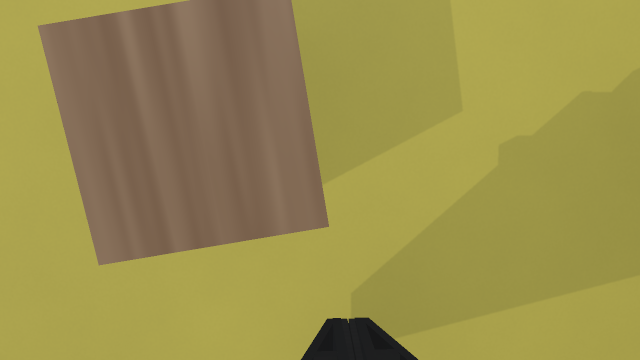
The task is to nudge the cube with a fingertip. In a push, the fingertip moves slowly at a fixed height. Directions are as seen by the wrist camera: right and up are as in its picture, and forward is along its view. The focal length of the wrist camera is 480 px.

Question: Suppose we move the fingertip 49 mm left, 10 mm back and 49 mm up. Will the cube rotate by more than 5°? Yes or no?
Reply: Yes

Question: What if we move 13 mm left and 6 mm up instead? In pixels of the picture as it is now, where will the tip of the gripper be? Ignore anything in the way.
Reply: [300, 321]
